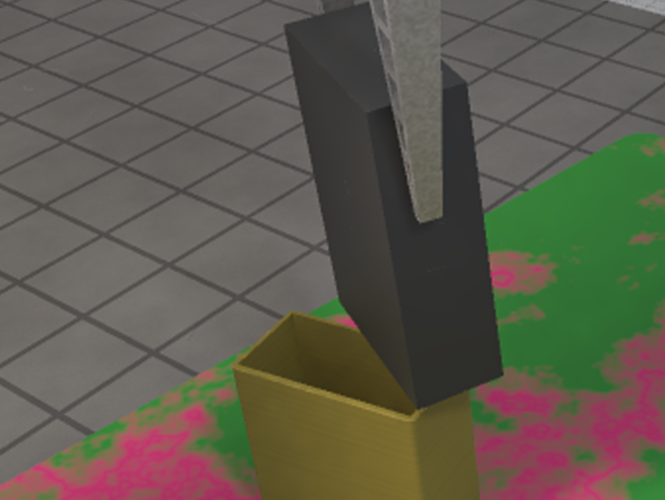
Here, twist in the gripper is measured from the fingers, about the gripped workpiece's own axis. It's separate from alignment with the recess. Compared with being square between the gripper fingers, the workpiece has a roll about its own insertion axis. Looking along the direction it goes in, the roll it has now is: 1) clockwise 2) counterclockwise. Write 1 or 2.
2

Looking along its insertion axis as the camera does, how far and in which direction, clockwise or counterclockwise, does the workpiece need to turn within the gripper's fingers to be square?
It needs to turn 6° clockwise in the fingers.

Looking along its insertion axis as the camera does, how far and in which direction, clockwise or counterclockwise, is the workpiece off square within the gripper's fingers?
It's 6° counterclockwise off square in the fingers.

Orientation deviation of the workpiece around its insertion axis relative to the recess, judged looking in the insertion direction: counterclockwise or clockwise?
clockwise

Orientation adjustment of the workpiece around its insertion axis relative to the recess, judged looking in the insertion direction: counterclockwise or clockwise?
counterclockwise

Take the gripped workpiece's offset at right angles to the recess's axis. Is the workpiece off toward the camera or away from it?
toward

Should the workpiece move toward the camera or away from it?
away

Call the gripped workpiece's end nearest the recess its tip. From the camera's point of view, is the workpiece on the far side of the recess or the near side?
The near side

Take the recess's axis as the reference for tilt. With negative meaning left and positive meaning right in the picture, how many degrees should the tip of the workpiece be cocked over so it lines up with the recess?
-2°

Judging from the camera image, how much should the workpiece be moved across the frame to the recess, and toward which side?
20.3 mm toward the left

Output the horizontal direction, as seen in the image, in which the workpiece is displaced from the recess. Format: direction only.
right
